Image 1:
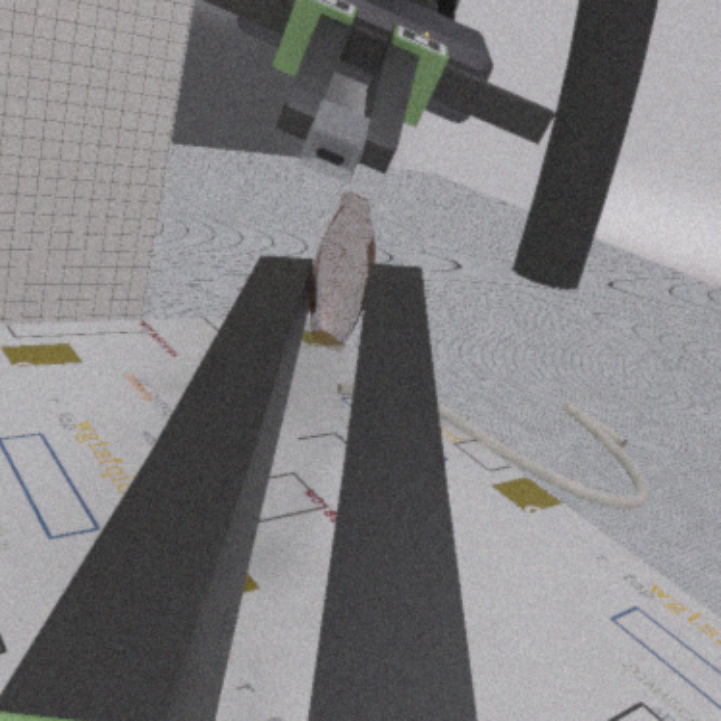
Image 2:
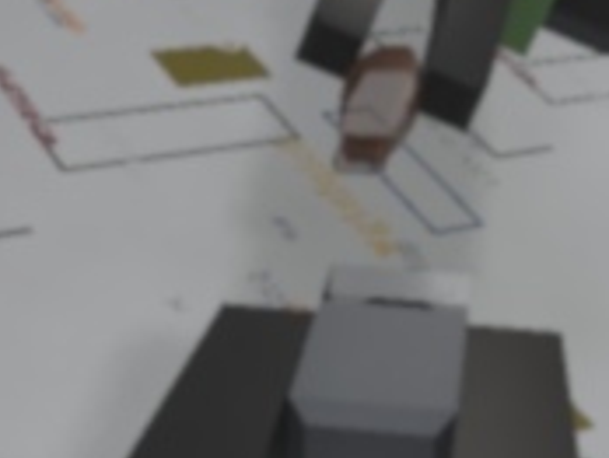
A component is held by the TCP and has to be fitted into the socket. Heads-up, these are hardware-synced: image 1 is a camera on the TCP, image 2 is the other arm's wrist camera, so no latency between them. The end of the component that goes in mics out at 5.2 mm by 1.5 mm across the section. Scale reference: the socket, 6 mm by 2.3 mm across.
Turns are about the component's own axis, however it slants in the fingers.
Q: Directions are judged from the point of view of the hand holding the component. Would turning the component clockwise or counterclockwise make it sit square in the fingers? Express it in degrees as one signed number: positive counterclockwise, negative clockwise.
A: +21

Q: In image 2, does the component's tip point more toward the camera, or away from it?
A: toward

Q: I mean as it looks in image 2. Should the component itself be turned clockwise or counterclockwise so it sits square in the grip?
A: clockwise
